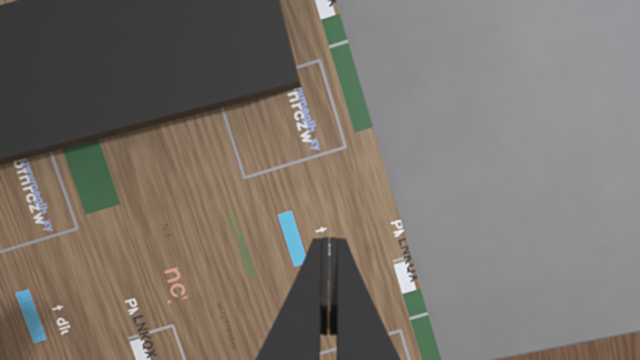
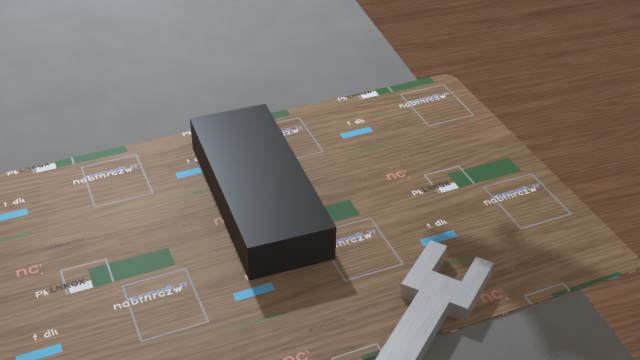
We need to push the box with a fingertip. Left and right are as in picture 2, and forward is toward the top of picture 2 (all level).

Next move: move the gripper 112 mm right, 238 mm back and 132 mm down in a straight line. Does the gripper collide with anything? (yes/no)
no
